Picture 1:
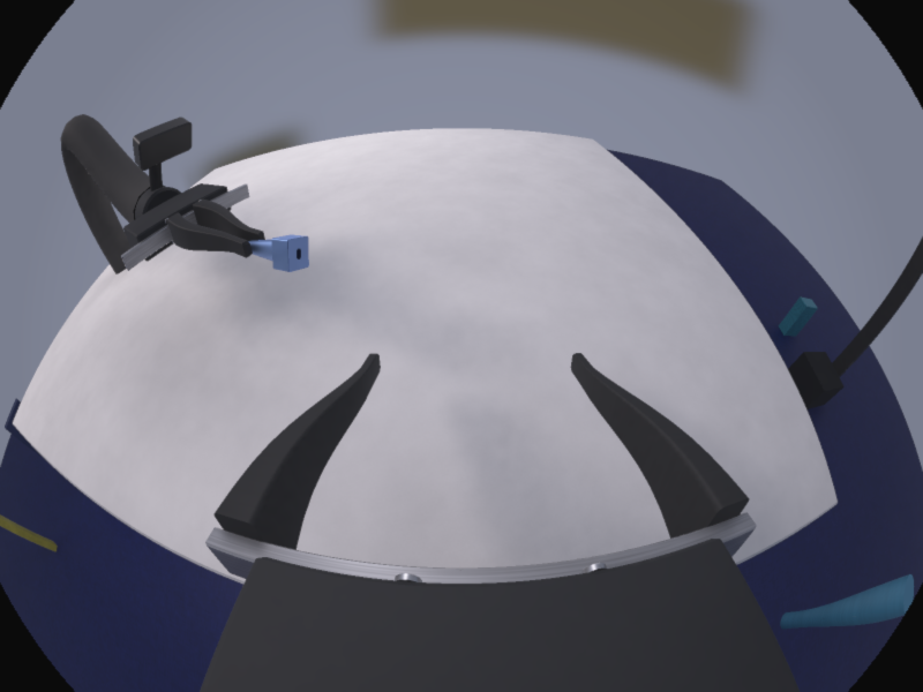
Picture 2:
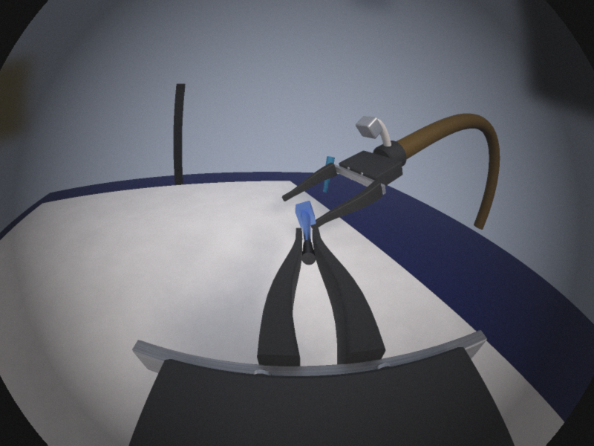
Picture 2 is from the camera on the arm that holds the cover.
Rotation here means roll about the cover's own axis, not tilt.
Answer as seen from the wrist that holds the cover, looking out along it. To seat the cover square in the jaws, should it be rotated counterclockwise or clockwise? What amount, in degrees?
clockwise, 18 degrees
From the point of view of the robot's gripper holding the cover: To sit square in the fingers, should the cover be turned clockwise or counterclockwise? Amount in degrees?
clockwise, 18 degrees
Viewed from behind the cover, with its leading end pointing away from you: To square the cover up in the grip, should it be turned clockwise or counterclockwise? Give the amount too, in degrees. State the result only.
clockwise, 18 degrees
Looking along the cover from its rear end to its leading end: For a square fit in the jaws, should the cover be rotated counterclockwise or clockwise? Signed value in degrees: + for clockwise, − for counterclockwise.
18
